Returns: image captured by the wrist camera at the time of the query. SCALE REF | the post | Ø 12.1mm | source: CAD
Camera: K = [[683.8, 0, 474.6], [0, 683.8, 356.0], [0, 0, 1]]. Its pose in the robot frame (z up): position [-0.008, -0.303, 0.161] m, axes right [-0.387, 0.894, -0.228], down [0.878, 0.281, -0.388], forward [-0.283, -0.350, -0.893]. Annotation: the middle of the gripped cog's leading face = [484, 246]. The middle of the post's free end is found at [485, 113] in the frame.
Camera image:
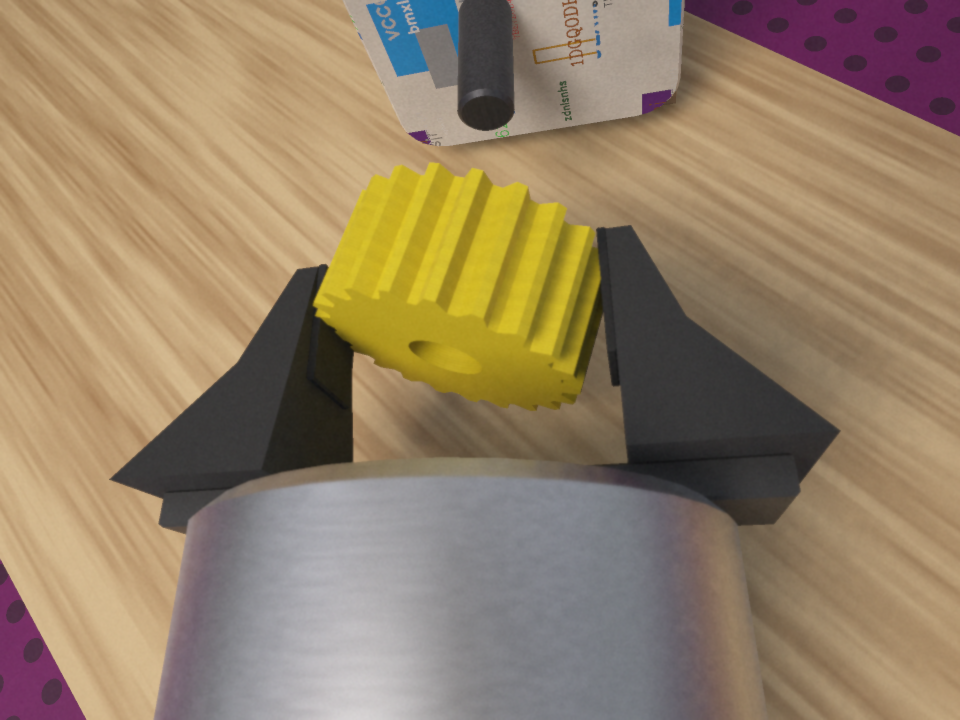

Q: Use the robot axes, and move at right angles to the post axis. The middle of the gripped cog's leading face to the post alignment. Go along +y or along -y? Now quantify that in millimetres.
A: 0.3 mm +y

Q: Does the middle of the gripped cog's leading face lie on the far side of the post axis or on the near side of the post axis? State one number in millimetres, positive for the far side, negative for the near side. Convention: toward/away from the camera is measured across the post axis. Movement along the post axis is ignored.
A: -0.6

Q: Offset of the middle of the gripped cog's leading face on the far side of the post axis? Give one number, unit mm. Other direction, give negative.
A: -0.6

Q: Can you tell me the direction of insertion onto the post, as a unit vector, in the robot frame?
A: [-0.92, -0.40, 0.00]

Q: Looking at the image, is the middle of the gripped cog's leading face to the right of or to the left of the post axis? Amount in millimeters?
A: 0.5 mm left

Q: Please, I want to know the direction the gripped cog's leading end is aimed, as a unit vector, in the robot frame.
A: [-1.00, -0.09, 0.01]

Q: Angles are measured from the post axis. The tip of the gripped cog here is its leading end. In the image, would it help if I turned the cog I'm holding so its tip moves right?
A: No

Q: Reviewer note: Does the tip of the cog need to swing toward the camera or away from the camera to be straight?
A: The tip needs to swing 4.3° away from the camera.

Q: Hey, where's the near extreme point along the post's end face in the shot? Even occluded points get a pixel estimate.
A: [485, 95]

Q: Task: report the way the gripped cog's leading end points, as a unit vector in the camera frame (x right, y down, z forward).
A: [0.30, -0.90, 0.31]

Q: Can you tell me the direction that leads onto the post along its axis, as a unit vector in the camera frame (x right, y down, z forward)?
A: [0.00, -0.92, 0.40]

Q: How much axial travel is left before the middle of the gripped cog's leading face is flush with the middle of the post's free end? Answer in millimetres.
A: 33.1 mm

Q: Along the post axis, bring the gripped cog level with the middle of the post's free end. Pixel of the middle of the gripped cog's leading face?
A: [483, 111]
